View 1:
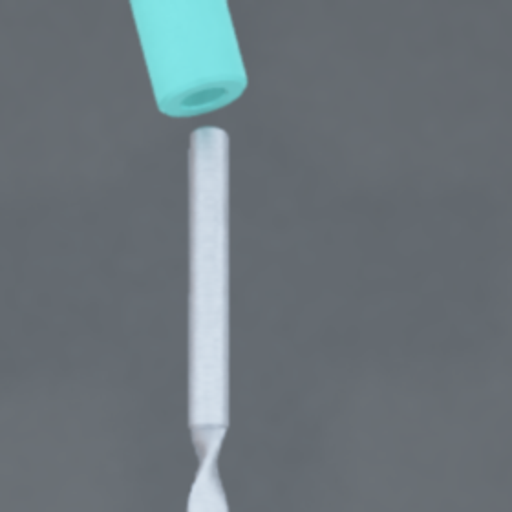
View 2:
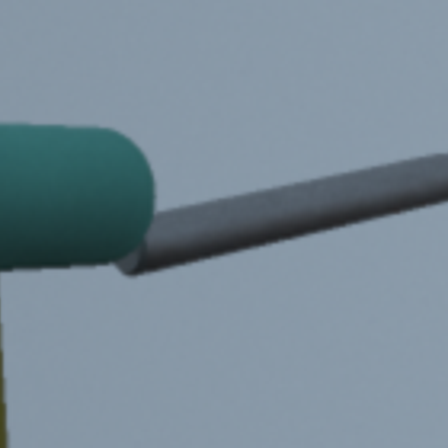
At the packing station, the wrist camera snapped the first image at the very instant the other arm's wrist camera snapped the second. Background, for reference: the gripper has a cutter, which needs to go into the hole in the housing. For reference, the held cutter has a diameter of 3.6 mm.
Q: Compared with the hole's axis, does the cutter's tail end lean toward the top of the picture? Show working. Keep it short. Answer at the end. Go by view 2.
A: Leading end at x=123, y=249
20 mm back along its center line: x=360, y=196
If it were straight, that would be at x=302, y=241
The difference has a component of 43.4 px toward the top of the picture
At about 14.36 px/mm, that's 43.4 / 14.36 = 3.0 mm
Its tail end leans asin(3.0 / 20) = 9° that way, so its leading end points toward the bottom of the picture
=> Yes
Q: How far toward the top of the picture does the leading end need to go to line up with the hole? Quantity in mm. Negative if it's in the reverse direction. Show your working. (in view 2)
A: Leading end at x=123, y=249, hole at x=99, y=196
Gap along the axis ≈ 2.2 mm
Pushed straight in, it lands at x=100, y=250
Its miss has a component of 53.5 px toward the bottom of the picture
Scale that way ≈ 16.69 px/mm
Offset = 53.5 / 16.69 = 3.2 mm
=> 3.2
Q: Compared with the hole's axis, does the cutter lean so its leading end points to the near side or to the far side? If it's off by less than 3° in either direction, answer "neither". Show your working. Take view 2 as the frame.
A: Leading end at x=123, y=249
20 mm back along its center line: x=360, y=196
If it were straight, that would be at x=302, y=241
The difference has a component of 66.5 px to the near side
At about 12.76 px/mm, that's 66.5 / 12.76 = 5.2 mm
Its tail end leans asin(5.2 / 20) = 15° that way, so its leading end points to the far side
=> Far side
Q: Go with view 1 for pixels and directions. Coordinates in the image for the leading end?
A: x=208, y=133
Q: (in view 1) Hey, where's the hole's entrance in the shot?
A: x=203, y=99
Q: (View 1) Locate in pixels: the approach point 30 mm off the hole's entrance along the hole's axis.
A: x=288, y=417
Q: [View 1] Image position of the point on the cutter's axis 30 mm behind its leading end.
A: x=208, y=446
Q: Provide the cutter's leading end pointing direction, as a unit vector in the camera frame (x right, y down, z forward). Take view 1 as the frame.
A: [0.01, -0.98, 0.17]
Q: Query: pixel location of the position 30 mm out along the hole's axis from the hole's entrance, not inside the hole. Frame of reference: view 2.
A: x=359, y=194
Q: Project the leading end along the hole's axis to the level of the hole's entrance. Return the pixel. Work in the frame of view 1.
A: x=203, y=111
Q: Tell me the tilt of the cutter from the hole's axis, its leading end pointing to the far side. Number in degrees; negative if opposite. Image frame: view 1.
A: 11
